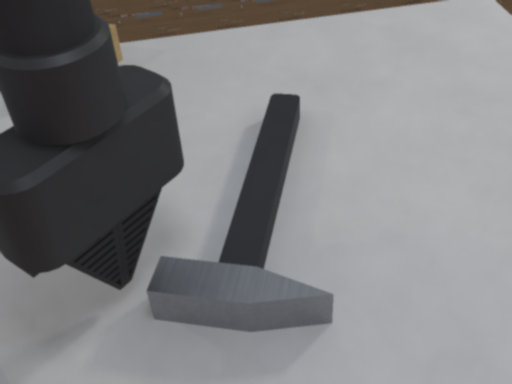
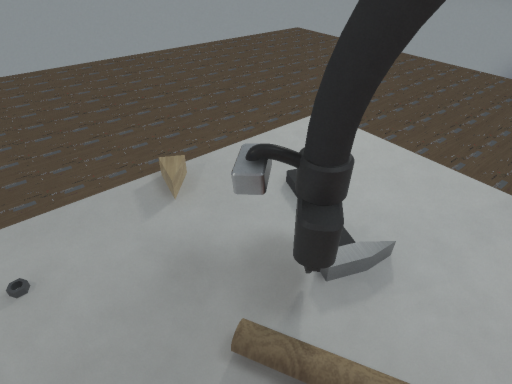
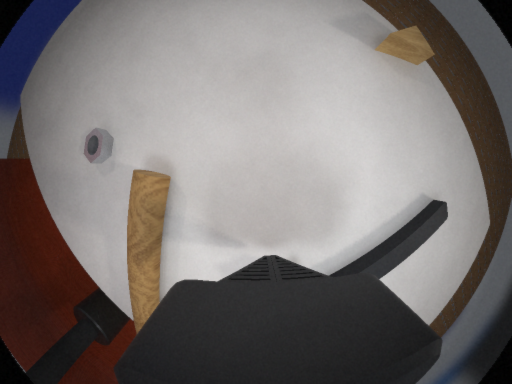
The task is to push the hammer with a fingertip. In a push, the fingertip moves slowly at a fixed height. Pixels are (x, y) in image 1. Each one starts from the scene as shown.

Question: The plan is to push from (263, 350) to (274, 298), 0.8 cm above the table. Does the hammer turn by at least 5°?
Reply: Yes.

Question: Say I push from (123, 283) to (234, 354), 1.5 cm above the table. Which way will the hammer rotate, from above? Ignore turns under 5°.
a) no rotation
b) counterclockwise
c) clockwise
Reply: b

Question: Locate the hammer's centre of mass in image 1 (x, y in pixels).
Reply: (230, 280)

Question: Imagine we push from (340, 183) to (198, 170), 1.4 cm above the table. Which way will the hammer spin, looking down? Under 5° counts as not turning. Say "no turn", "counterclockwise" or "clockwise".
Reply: counterclockwise

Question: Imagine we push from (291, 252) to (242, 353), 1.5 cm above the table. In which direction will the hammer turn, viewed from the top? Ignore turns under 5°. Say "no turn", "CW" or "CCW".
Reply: CW

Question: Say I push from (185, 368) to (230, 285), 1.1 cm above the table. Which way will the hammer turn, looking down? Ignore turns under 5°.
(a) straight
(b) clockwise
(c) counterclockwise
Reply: a

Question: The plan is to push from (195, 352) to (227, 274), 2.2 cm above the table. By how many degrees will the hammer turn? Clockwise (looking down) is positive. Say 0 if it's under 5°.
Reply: 0

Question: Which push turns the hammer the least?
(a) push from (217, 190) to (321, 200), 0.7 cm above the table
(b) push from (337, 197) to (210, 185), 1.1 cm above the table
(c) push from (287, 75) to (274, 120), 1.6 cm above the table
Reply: (c)

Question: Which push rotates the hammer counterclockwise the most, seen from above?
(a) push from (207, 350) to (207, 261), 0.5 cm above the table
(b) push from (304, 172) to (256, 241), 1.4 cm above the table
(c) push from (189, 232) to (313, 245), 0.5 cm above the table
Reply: (b)

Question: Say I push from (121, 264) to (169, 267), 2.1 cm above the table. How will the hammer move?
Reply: It slides along with almost no turn.
